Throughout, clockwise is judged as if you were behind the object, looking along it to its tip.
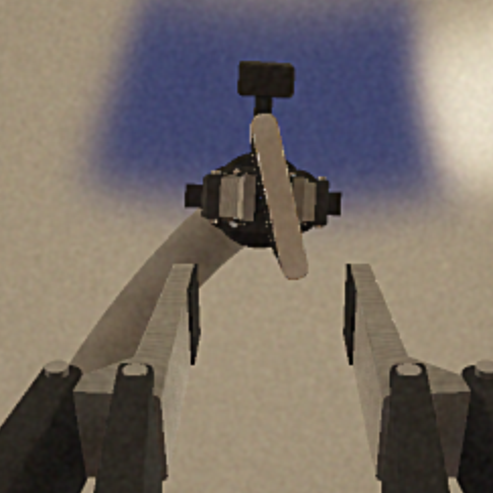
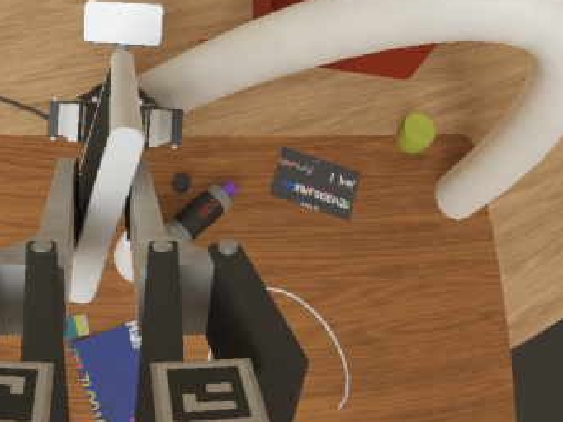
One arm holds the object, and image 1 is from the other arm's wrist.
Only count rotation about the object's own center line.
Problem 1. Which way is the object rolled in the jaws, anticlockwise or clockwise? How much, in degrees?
clockwise, 15 degrees

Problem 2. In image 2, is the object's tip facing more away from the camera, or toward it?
away
